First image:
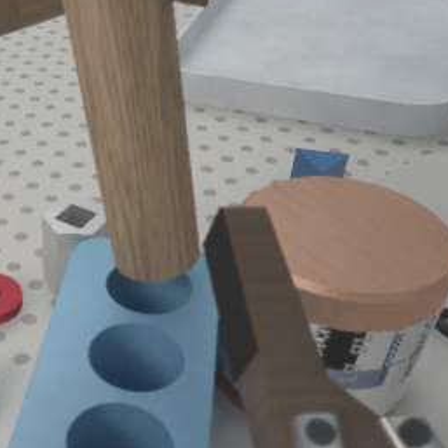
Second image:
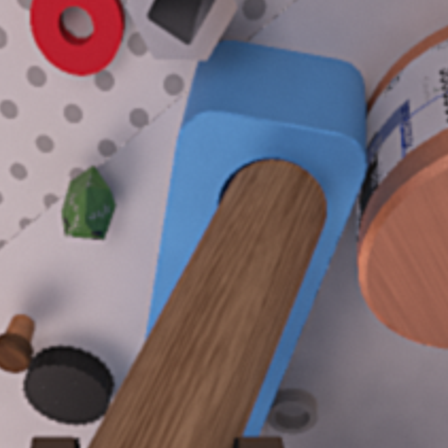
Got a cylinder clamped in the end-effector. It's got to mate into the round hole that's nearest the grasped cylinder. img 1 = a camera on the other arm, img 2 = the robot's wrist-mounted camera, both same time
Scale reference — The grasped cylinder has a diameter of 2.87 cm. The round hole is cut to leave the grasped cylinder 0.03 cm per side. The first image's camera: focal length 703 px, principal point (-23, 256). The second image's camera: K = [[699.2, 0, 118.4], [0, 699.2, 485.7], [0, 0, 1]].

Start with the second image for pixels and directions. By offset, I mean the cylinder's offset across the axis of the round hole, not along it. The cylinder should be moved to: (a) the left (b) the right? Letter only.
a
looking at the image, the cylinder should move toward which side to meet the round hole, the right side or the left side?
the left side
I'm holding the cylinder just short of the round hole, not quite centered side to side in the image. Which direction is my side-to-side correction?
Leftward.
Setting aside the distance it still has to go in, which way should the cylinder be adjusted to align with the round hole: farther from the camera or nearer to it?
Farther
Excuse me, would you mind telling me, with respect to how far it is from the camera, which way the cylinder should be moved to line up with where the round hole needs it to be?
Farther from the camera
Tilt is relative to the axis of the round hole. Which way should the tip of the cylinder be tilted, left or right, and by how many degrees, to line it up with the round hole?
Left, 11.3 degrees
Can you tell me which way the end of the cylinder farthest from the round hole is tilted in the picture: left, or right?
Left
